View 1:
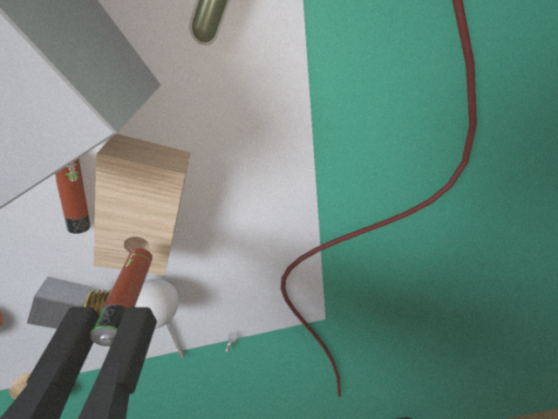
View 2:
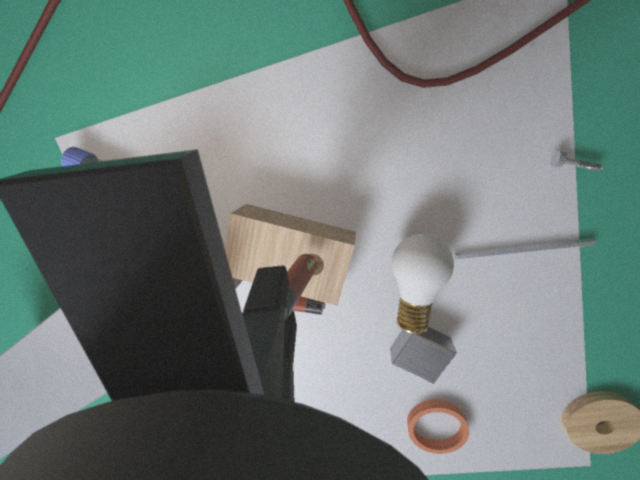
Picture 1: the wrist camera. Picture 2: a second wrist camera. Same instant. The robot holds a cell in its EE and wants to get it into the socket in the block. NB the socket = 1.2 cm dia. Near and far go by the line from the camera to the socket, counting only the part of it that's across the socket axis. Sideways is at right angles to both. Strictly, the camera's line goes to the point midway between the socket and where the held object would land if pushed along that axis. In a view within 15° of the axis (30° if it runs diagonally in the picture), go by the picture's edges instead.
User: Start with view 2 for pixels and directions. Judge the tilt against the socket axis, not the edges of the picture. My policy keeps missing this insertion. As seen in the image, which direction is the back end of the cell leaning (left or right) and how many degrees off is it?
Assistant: Left, 4.4 degrees
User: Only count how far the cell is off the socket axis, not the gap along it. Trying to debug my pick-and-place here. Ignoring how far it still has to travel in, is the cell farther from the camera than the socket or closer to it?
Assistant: Closer
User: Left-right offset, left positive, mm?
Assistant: 2.5 mm
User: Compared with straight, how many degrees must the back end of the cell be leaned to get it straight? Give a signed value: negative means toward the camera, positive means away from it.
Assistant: -2.6°
